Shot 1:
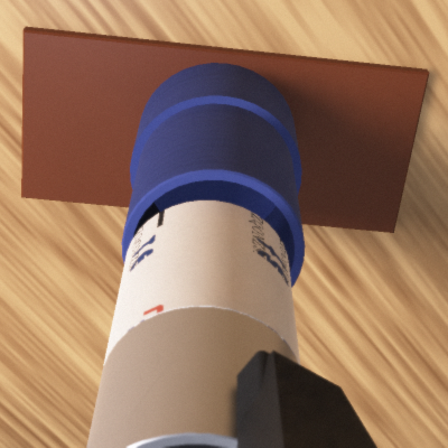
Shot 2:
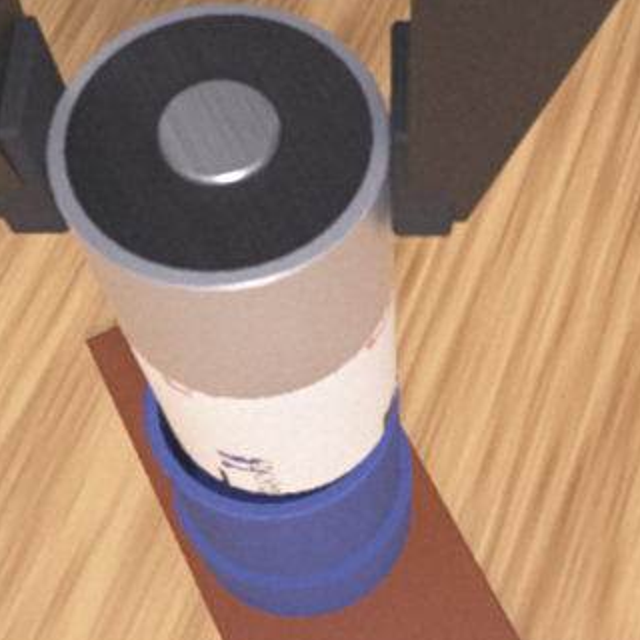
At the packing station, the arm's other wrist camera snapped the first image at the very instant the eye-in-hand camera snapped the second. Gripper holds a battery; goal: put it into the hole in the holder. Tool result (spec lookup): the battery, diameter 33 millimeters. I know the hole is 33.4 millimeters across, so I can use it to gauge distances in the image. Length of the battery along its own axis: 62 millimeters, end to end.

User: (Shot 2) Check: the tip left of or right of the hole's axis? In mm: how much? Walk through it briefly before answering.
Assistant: Tip at [282, 384], hole at [271, 395]
Gap along the axis ≈ 4.5 mm
Pushed straight in, it lands at [285, 396]
Its miss has a component of 13.2 px right
Scale that way ≈ 6.84 px/mm
Offset = 13.2 / 6.84 = 1.9 mm
=> Right, 1.9 mm
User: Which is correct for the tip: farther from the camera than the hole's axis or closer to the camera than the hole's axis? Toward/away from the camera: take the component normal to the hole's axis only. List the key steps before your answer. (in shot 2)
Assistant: Shot 2: tip at [282, 384], hole at [271, 395]
Shot 1: tip at [207, 271], hole at [213, 252]
Let g be the gap along the axis, d the offset away from shot 2's camera, and s the offset to the right in shot 2
s ≈ 1.9 mm
In shot 2 it looks 1.2 mm out along the axis: 0.4 g + 0.92 d - 0.01 s = 1.2
In shot 1 it looks 3.8 mm out along the axis: 0.54 g + 0.23 d + 0.81 s = 3.8
Solving: g = 4.4 mm, d = -0.6 mm
=> Closer
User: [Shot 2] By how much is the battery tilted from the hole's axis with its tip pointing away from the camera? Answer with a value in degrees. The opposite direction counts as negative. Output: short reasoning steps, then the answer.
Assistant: Tip at [282, 384]
50 mm back along its center line: [235, 197]
If it were straight, that would be at [235, 197]
The difference has a component of 0.0 px farther from the camera
At about 8.15 px/mm, that's 0.0 / 8.15 = 0.0 mm
Its rear end leans asin(0.0 / 50) = 0° that way
=> 0
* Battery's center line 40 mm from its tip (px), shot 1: [200, 415]
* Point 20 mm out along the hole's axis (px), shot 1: [211, 311]
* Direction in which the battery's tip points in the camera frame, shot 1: [-0.01, -0.41, 0.91]
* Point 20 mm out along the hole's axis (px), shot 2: [255, 337]
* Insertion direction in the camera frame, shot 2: [-0.02, 0.39, 0.92]
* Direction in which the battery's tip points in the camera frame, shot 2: [-0.02, 0.39, 0.92]
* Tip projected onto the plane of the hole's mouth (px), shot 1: [207, 258]
